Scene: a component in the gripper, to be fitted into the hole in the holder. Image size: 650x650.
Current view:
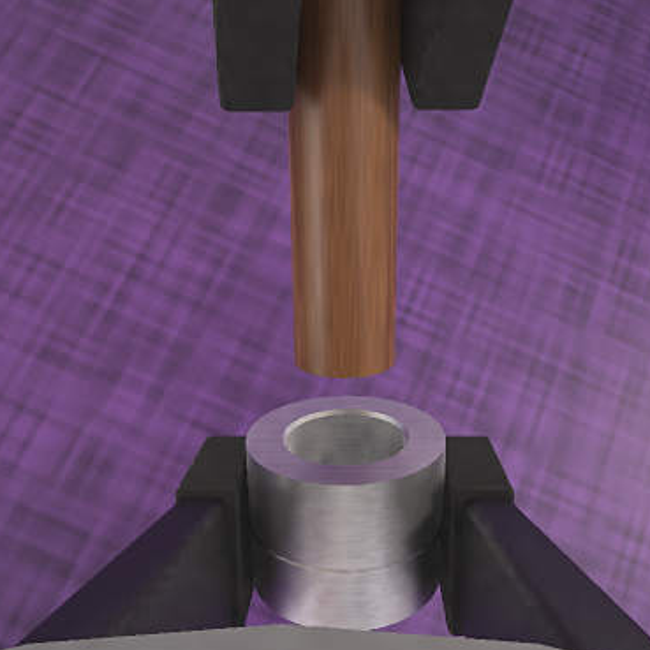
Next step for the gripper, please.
It's lined up and straight, so slide it straight in.
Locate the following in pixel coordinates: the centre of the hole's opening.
x=346, y=435
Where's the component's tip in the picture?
x=344, y=359
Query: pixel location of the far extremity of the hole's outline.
x=345, y=410
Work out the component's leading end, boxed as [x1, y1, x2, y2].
[294, 342, 394, 378]
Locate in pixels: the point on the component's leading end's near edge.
x=344, y=378
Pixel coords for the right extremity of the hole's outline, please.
x=404, y=434
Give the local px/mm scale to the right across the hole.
6.7
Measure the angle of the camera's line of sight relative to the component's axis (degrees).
69 degrees
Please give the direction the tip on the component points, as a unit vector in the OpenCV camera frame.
[0.00, 0.94, 0.33]
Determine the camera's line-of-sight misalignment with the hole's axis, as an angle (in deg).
64 degrees
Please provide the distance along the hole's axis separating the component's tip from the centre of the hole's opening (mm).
11.9 mm
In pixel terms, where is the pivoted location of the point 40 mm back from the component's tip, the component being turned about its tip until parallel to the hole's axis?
x=342, y=69
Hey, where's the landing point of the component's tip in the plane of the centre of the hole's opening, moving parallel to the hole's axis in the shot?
x=345, y=433
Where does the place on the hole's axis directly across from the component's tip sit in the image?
x=345, y=361
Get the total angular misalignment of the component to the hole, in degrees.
0 degrees
